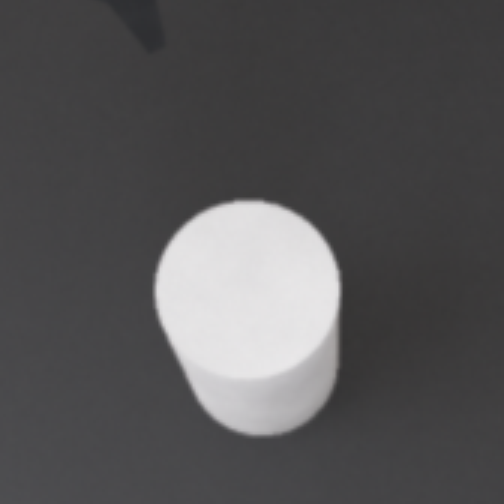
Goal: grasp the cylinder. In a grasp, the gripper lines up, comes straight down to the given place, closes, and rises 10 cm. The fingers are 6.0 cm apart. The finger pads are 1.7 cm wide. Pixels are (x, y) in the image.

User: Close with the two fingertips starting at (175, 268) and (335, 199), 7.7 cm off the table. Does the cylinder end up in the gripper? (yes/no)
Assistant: no
